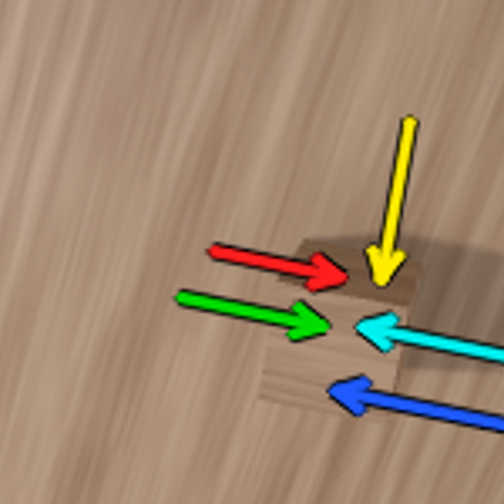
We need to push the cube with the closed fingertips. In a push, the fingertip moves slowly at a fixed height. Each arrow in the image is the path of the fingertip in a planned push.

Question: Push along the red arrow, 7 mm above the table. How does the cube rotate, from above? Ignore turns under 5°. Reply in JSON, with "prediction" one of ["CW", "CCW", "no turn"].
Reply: {"prediction": "CW"}
